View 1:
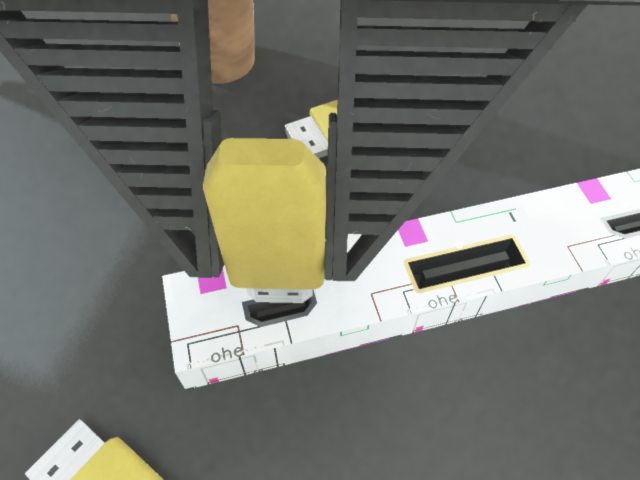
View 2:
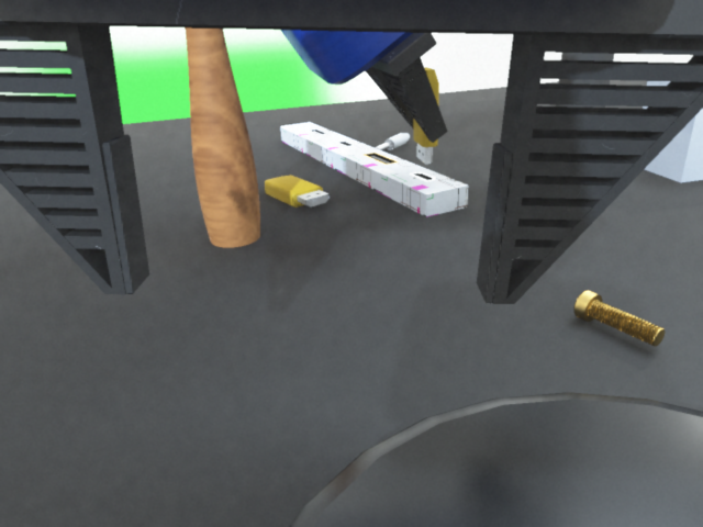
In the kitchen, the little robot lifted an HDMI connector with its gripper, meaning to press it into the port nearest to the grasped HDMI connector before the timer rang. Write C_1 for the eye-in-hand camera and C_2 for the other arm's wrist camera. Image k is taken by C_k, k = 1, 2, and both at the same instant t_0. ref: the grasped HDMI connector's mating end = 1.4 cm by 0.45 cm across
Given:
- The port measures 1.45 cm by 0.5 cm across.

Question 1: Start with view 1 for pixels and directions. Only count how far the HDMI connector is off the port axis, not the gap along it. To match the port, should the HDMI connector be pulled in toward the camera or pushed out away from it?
Pushed out

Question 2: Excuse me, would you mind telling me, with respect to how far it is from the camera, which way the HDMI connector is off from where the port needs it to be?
Too near the camera

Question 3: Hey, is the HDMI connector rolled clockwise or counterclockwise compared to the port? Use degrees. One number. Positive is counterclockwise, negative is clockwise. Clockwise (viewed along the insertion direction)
-16.3

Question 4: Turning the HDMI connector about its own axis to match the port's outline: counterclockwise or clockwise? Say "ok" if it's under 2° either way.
Counterclockwise

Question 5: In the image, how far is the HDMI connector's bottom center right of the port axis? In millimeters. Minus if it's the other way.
0

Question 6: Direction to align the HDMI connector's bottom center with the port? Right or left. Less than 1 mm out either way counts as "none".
none
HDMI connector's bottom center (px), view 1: [280, 293]
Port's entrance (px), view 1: [280, 307]
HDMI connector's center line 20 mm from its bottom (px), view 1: [273, 243]
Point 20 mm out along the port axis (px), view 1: [274, 262]
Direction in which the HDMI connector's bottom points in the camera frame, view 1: [0.01, 0.55, 0.84]
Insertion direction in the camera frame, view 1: [0.01, 0.55, 0.84]
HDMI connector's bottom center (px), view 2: [425, 160]
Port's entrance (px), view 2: [423, 176]
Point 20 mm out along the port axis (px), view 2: [424, 138]
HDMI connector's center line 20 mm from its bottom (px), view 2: [425, 121]
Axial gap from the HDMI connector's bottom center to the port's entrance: 8 mm
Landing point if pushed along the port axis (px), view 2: [425, 176]
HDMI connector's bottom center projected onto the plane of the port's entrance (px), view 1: [282, 310]

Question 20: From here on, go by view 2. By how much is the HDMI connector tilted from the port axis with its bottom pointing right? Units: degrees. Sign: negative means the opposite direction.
0.0
